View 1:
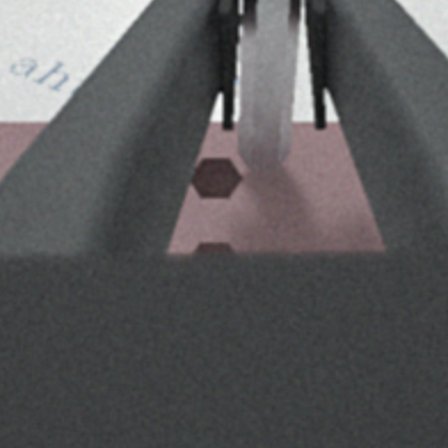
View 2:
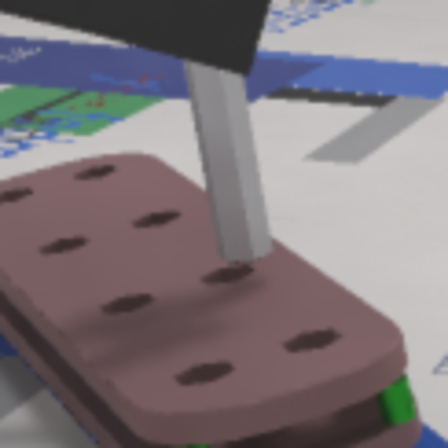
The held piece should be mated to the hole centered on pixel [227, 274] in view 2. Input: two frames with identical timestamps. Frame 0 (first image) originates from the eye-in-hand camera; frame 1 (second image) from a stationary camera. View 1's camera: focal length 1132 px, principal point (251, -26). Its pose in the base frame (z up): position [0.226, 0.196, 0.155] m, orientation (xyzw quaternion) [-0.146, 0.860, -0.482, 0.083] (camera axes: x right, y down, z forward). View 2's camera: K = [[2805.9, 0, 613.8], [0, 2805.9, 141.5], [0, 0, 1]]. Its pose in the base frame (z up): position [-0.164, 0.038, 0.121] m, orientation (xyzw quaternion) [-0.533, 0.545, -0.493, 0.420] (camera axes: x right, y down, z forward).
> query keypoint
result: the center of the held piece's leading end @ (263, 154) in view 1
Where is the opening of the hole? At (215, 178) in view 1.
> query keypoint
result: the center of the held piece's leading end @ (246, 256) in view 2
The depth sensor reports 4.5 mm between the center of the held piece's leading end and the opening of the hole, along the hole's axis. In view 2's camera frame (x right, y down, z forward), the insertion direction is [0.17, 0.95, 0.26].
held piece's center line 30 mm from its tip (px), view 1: (270, 36)
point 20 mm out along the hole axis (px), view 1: (212, 108)
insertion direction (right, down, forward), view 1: [0.00, 0.69, 0.73]
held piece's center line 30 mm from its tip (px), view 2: (213, 74)
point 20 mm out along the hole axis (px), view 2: (201, 156)
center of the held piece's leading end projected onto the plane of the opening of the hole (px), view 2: (252, 283)
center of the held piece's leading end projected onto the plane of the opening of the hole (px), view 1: (263, 169)
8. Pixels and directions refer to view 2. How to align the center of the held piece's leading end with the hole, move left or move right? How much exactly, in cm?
left, 0.4 cm
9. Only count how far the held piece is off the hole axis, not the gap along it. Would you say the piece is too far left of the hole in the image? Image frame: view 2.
No
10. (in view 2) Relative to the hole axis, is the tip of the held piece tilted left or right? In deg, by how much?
left, 2 degrees
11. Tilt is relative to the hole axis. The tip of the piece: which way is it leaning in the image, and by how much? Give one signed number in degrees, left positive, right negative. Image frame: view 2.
2°
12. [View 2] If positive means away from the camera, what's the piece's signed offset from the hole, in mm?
-8 mm
